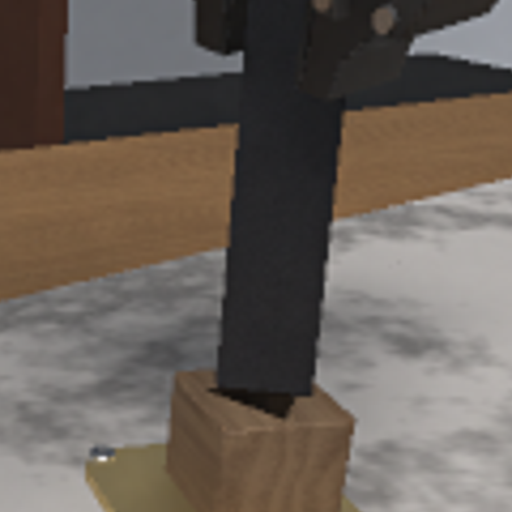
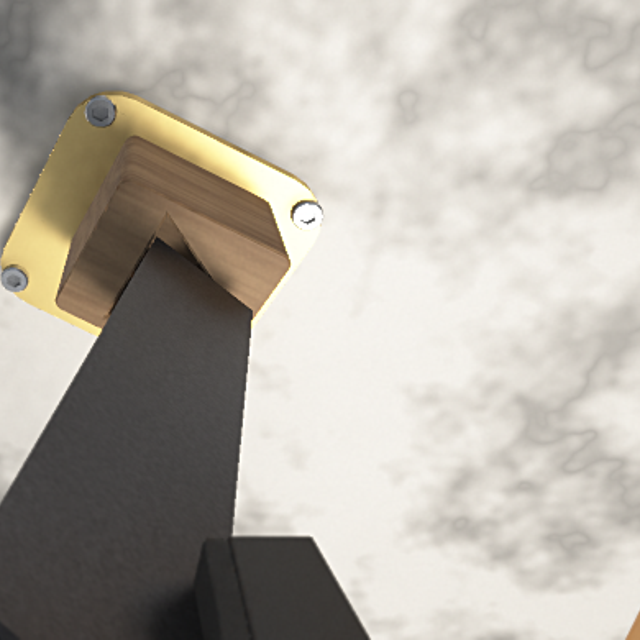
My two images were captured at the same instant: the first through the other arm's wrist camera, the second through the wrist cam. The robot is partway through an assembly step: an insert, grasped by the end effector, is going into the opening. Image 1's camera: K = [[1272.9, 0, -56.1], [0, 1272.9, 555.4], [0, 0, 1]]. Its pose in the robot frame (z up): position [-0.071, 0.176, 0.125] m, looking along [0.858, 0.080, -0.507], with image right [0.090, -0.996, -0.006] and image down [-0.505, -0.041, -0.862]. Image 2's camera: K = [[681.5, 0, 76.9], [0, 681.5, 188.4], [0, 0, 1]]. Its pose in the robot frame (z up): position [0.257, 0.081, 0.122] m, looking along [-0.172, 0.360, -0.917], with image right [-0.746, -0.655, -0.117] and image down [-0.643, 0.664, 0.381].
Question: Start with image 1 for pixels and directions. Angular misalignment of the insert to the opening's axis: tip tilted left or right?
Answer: Right
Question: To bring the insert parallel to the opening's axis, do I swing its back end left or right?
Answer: Right
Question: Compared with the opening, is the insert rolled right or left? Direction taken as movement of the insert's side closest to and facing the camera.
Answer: Right
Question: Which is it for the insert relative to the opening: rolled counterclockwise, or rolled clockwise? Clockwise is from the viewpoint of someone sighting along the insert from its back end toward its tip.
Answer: Counterclockwise
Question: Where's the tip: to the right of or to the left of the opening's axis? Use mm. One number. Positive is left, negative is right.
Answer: -1.7
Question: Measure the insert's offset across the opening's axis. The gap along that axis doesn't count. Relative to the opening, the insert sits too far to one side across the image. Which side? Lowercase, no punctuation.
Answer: right
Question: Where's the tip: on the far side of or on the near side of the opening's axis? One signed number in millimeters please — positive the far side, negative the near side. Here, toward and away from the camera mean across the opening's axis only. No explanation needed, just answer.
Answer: -2.4
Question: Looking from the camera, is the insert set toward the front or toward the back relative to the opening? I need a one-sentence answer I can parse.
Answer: It is set toward the front.
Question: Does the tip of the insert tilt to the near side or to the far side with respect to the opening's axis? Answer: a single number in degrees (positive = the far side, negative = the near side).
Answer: -12.9
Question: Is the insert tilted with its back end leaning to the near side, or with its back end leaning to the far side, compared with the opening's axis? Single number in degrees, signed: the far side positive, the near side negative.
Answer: +12.9
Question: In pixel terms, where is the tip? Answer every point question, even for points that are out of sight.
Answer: x=269, y=389
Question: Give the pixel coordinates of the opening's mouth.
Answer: x=261, y=394
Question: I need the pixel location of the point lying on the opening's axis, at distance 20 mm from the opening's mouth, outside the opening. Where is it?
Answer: x=272, y=312
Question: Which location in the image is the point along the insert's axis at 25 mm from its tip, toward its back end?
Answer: x=280, y=278
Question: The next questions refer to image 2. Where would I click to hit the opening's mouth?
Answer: x=169, y=284
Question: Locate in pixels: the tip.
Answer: x=184, y=296
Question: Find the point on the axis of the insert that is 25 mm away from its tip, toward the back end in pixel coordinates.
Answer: x=162, y=356
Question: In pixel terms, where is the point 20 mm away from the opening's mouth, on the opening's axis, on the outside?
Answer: x=169, y=346
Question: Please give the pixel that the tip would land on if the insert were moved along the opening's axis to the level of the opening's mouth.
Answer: x=183, y=289
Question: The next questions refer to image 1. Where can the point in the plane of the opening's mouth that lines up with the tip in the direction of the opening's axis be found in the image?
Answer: x=268, y=399
